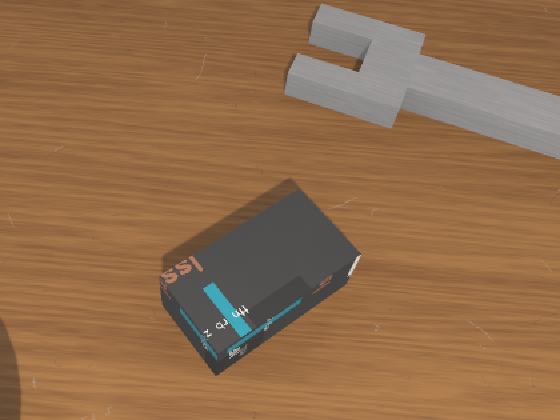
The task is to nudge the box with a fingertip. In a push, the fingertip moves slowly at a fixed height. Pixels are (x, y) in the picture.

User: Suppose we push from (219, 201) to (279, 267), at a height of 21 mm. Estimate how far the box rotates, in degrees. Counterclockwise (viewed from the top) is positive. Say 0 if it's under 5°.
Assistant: -31
